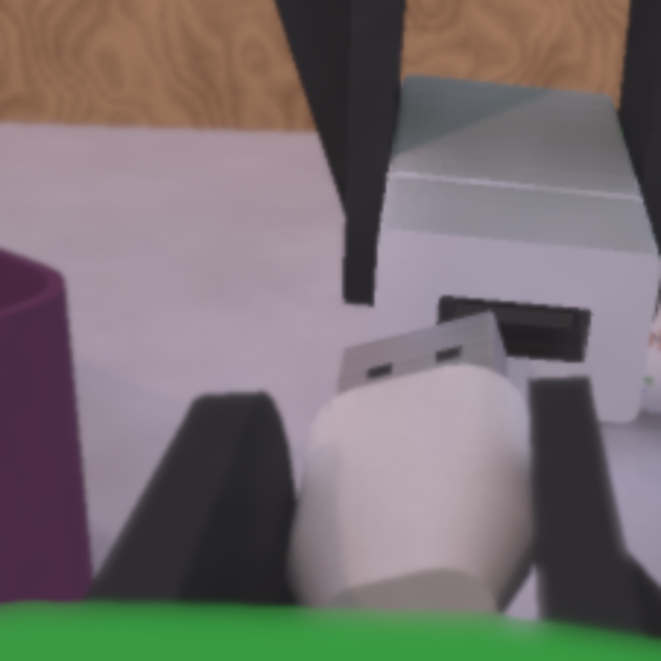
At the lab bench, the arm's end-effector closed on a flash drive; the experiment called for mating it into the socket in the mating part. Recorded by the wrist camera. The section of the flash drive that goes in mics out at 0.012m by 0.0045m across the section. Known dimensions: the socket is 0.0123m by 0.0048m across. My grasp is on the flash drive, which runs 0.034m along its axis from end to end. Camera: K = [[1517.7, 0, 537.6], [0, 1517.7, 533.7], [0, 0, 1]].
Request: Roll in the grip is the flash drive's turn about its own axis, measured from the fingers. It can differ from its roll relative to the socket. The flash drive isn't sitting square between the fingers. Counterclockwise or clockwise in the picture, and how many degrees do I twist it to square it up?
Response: Clockwise, 12°

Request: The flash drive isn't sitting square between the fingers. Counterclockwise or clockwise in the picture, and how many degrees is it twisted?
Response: Counterclockwise, 12°

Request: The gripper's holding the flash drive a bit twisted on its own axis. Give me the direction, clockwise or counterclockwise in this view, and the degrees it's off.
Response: Counterclockwise, 12°

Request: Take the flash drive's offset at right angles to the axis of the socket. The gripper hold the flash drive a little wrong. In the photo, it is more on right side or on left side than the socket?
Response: Left side

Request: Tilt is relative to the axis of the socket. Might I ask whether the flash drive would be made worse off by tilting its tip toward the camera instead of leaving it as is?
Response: Yes

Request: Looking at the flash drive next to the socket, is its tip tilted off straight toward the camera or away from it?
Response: Its tip is tilted off toward the camera.

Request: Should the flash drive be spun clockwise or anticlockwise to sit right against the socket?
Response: clockwise

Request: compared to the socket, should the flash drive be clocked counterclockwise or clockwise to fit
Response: clockwise
